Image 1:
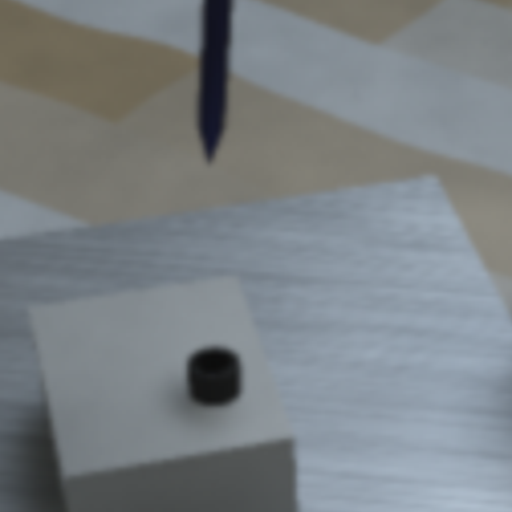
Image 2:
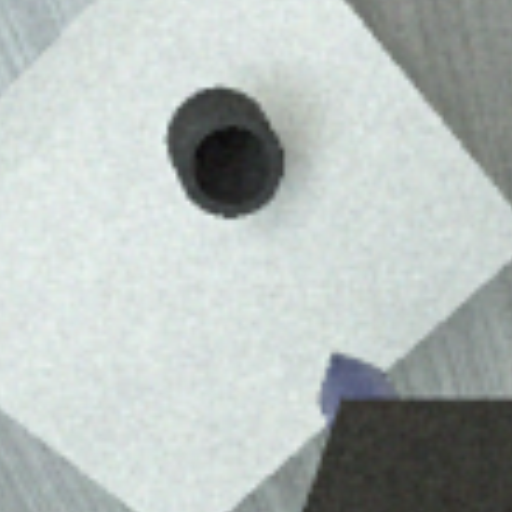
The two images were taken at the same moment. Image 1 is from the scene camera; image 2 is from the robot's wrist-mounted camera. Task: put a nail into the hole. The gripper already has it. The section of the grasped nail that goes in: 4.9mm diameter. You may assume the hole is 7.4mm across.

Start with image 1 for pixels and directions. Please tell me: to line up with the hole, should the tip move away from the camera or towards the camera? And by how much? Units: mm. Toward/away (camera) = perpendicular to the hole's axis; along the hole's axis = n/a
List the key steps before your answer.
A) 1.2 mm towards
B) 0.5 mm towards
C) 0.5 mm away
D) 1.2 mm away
Image 1: tip at (209, 162), hole at (213, 361)
Image 2: tip at (335, 356), hole at (231, 166)
Let g be the gap along the axis, d the offset away from image 1's camera, and s the offset to the right in image 1
s ≈ 2.2 mm
In image 1 it looks 33.9 mm out along the axis: 0.79 g + 0.61 d = 33.9
In image 2 it looks 0.8 mm across the axis (right is positive): -0.98 d - 0.18 s = 0.8
Solving: g = 43.9 mm, d = -1.2 mm
=> D

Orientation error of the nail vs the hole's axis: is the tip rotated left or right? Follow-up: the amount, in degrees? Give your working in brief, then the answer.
Tip at (209, 162)
20 mm back along its center line: (214, 59)
If it were straight, that would be at (200, 57)
The difference has a component of 13.6 px right
At about 6.13 px/mm, that's 13.6 / 6.13 = 2.2 mm
Its rear end leans asin(2.2 / 20) = 6° that way, so its tip points left
=> Left, 6°
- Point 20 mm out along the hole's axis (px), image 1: (205, 273)
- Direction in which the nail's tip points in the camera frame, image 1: [-0.13, 0.74, 0.66]
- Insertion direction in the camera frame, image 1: [-0.01, 0.75, 0.66]
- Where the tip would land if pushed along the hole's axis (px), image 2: (228, 139)
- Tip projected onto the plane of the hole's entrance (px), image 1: (225, 364)
